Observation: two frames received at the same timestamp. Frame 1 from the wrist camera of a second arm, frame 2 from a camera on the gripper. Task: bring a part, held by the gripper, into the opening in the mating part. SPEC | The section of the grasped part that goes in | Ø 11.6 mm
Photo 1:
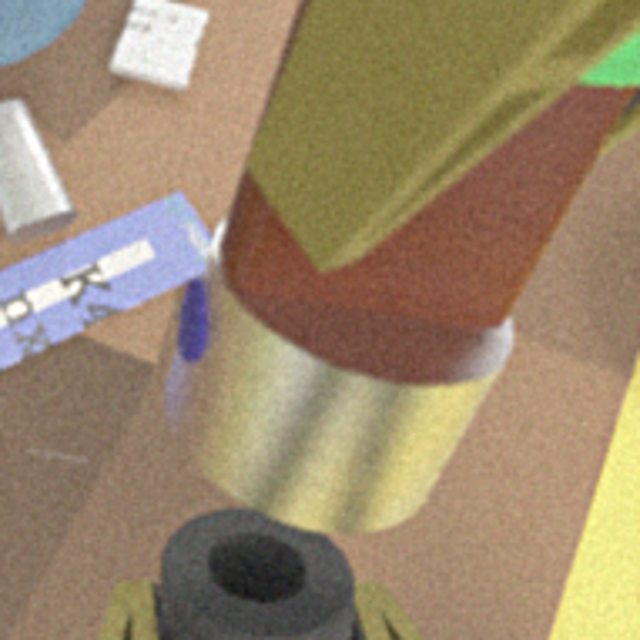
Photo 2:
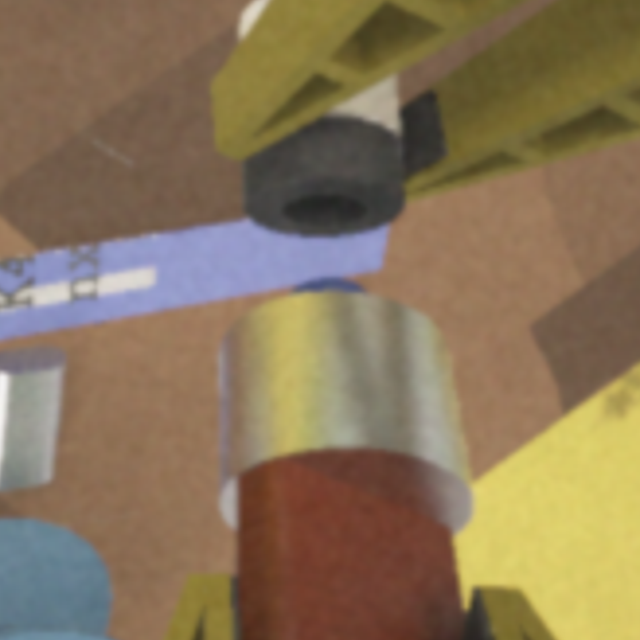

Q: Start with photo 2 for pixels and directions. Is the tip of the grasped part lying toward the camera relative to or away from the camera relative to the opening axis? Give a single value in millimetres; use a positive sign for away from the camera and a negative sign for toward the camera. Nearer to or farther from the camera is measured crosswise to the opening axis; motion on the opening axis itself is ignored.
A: -1.6
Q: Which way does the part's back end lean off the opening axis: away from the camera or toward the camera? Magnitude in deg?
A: toward, 18 degrees
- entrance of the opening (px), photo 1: (256, 566)
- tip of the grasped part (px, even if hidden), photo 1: (275, 474)
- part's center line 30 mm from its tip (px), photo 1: (366, 268)
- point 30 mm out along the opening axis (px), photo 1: (271, 339)
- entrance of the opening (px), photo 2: (323, 210)
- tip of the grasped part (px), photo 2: (328, 301)
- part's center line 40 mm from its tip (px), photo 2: (356, 613)
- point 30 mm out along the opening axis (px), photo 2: (334, 431)
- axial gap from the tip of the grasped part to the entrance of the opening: 13.6 mm
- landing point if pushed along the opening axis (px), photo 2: (323, 206)
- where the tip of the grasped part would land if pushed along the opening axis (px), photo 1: (268, 572)
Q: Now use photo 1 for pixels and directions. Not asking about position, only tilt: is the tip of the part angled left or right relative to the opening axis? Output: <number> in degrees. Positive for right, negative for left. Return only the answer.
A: -14
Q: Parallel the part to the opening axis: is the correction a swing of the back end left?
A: yes
